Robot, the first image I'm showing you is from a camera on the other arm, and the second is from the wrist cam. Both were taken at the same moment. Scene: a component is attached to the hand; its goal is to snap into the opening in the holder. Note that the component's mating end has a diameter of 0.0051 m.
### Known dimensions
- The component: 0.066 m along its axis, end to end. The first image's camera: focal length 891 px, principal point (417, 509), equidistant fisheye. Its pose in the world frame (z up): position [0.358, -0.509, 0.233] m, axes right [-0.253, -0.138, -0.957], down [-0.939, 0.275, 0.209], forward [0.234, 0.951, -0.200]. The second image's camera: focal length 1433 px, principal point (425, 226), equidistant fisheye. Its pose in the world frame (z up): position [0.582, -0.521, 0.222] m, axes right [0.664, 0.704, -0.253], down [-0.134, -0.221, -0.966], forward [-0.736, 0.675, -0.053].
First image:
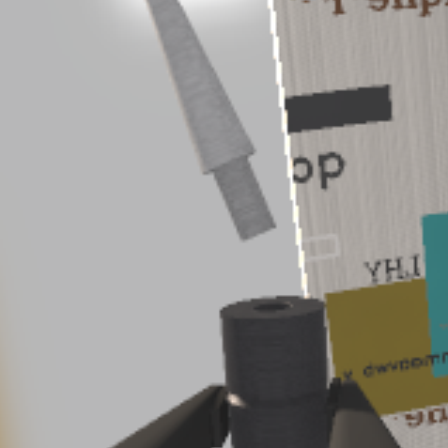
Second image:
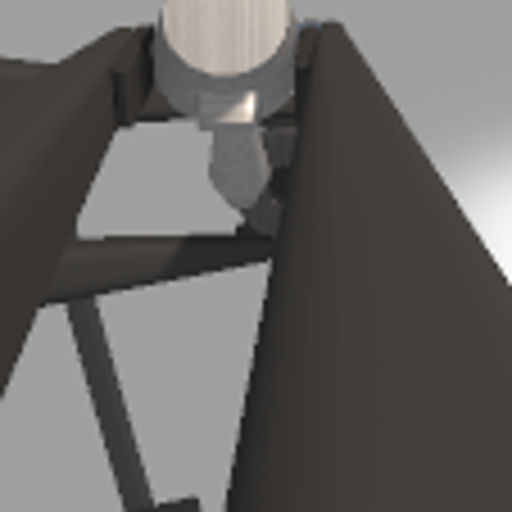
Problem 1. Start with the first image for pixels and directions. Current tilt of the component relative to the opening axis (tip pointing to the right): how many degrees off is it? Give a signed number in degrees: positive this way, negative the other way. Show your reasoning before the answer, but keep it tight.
Tip at (259, 234)
30 mm back along its center line: (175, 35)
If it were straight, that would be at (250, 13)
The difference has a component of 76.3 px to the left
At about 7.61 px/mm, that's 76.3 / 7.61 = 10.0 mm
Its back end leans asin(10.0 / 30) = 19° that way, so its tip points to the right
Answer: 19

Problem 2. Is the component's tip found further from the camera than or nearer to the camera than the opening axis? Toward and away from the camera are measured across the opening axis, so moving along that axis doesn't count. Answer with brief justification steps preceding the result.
Tip at (259, 234), opening at (272, 306)
Gap along the axis ≈ 11.3 mm
Pushed straight in, it lands at (263, 315)
Its miss has a component of 7.8 px nearer to the camera
Scale that way ≈ 1.48 px/mm
Offset = 7.8 / 1.48 = 5.3 mm
Answer: nearer

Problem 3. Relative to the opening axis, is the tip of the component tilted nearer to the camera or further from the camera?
nearer

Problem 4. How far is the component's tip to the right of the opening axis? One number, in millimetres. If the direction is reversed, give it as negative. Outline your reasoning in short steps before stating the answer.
Tip at (259, 234), opening at (272, 306)
Gap along the axis ≈ 11.3 mm
Pushed straight in, it lands at (263, 315)
Its miss has a component of 9.1 px to the left
Scale that way ≈ 7.11 px/mm
Offset = 9.1 / 7.11 = 1.3 mm
Answer: -1.3
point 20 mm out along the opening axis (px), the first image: (265, 168)
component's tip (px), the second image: (240, 191)
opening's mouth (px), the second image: (284, 185)
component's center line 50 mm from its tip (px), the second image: (230, 72)
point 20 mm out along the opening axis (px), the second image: (278, 202)
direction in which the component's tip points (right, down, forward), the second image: [-0.10, 0.22, 0.97]
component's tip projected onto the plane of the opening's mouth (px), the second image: (246, 182)
